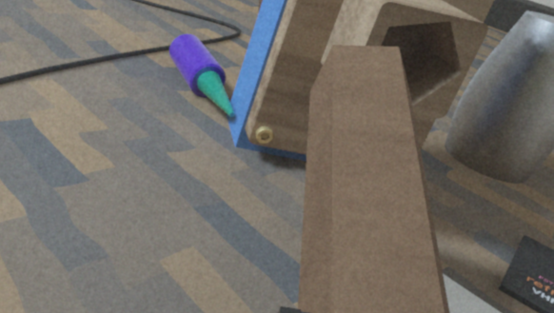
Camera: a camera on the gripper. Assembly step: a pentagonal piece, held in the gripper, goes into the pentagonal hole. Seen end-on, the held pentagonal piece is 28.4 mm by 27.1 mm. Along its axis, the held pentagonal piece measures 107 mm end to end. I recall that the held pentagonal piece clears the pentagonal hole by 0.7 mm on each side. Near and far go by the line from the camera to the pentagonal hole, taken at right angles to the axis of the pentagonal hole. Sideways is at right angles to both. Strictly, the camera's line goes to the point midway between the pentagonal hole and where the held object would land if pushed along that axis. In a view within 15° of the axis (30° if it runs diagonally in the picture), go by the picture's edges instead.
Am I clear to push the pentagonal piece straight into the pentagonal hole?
No. Tilt the pentagonal piece's rear end 19° up in the image and 3° farther from the camera, pivoting on its tip. Move the pentagonal piece 14 mm up in the image and 15 mm farther from the camera. Then push it straight in.
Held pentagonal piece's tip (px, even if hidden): (360, 78)
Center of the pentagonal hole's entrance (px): (415, 62)
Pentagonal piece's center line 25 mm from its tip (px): (364, 131)
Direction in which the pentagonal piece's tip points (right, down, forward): [0.26, -0.58, 0.77]
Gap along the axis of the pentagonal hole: 11 mm
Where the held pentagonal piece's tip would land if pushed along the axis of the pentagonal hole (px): (348, 64)
